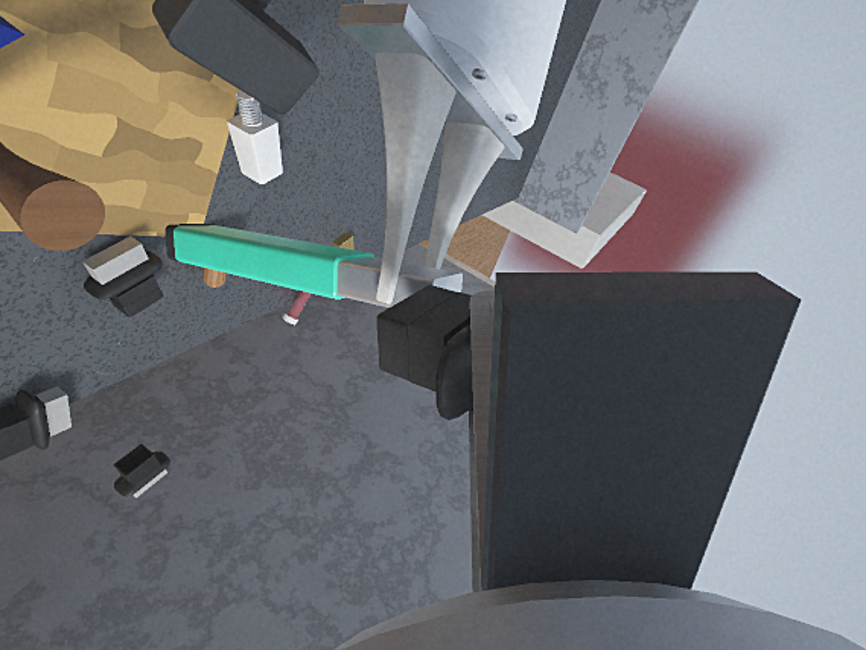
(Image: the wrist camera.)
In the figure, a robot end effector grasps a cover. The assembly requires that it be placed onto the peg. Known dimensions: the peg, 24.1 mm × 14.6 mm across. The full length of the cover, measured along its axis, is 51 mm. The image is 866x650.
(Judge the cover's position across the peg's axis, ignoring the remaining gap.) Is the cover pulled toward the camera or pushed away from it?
pulled
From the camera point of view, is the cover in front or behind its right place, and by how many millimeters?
In front, 29.8 mm
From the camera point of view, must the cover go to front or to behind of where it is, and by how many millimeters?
To behind, 29.8 mm
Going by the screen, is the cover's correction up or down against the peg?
The correction is up on the screen.
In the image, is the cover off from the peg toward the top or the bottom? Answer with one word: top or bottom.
bottom
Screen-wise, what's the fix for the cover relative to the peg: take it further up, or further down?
Take it further up on the screen.
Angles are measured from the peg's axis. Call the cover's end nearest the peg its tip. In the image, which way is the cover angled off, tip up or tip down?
Tip up
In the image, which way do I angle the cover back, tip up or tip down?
Tip down
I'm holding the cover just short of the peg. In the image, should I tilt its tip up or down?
Down
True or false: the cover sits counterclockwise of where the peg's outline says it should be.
True.
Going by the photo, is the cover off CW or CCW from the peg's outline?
It's off 12° CCW.
